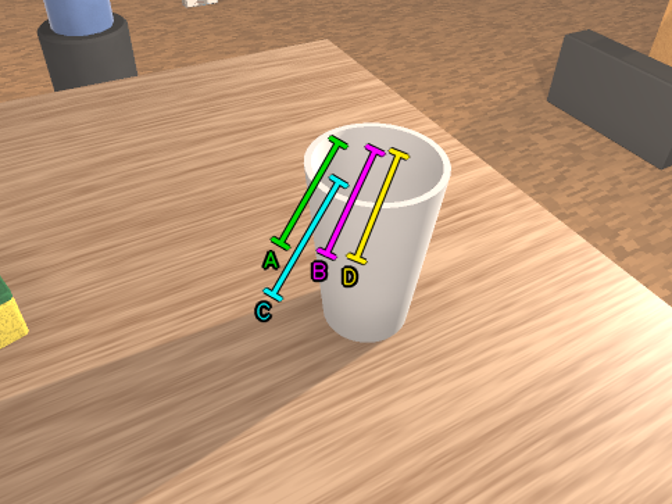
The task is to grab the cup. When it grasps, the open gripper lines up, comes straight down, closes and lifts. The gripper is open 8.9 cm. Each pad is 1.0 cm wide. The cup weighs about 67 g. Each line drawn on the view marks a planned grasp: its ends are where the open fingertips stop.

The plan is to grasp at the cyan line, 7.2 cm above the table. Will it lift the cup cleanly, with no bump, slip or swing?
No.
